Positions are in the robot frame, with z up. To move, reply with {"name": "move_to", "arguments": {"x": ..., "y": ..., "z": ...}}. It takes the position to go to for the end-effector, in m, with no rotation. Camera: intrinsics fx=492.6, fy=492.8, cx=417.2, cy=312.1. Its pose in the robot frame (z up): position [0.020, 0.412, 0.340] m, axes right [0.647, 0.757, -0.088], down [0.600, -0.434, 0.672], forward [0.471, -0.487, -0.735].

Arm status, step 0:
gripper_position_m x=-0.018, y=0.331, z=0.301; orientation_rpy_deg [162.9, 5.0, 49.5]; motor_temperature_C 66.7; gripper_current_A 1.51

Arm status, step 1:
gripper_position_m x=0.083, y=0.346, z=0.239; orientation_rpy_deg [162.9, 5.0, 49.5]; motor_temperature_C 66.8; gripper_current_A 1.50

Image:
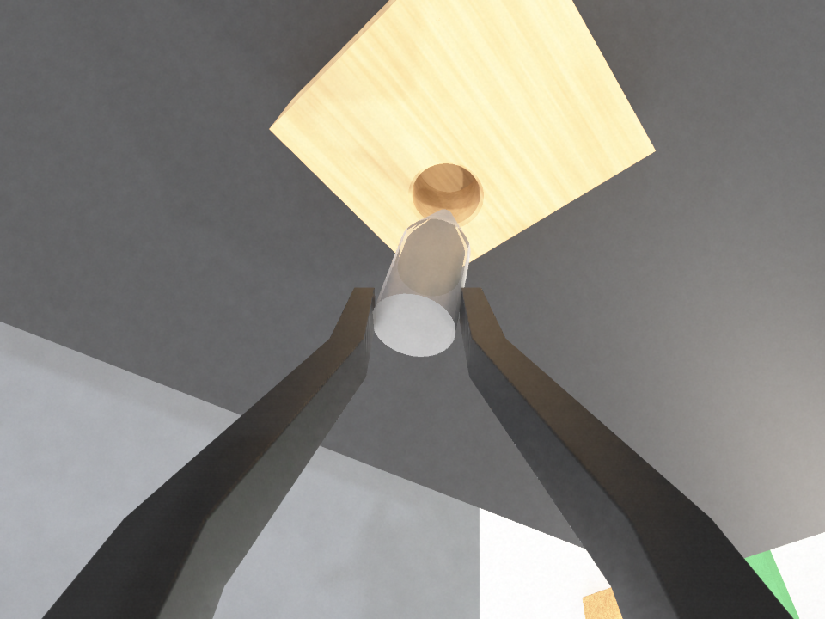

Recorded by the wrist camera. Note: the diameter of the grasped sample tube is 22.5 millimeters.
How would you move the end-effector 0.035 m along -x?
{"name": "move_to", "arguments": {"x": 0.048, "y": 0.346, "z": 0.239}}
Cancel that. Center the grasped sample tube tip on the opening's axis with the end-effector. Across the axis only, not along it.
{"name": "move_to", "arguments": {"x": 0.079, "y": 0.350, "z": 0.239}}
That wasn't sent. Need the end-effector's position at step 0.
x=-0.018, y=0.331, z=0.301
